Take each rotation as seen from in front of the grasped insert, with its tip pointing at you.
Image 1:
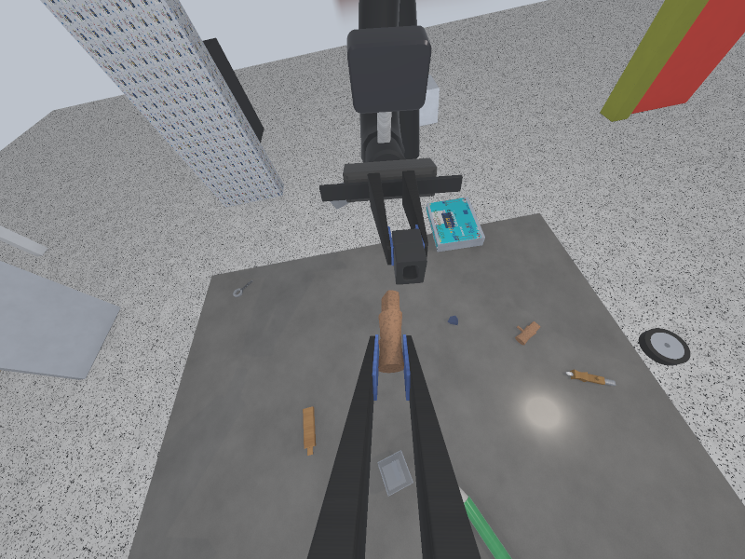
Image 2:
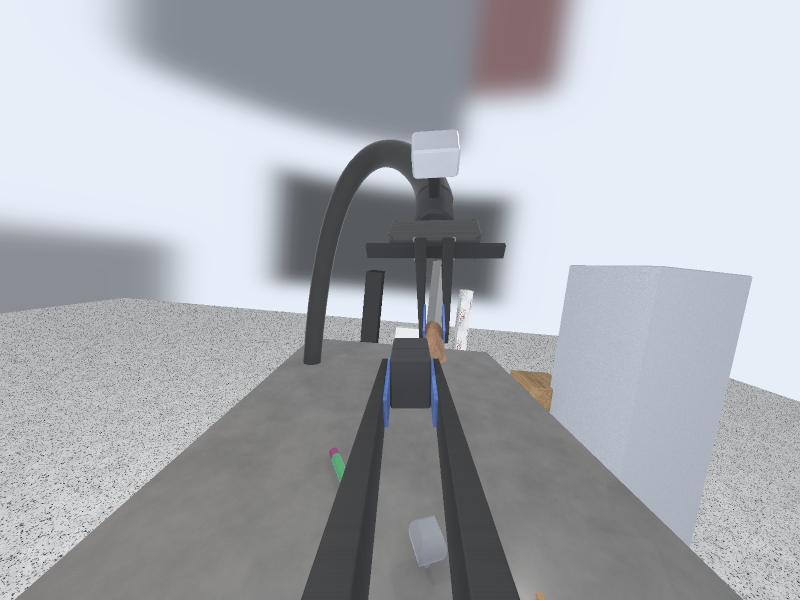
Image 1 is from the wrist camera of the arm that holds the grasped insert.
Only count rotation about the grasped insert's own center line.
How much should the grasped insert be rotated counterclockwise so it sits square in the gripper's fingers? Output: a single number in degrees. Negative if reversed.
-23
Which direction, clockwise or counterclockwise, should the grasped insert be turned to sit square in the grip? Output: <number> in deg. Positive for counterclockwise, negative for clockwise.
-23
